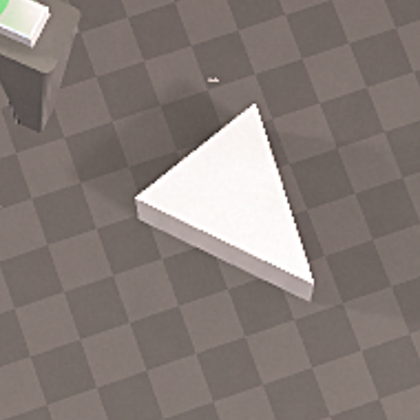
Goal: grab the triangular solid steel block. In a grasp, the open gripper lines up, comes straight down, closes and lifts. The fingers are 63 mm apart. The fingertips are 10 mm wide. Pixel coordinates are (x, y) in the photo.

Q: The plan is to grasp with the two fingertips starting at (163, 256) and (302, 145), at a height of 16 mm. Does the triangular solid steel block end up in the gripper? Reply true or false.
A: true
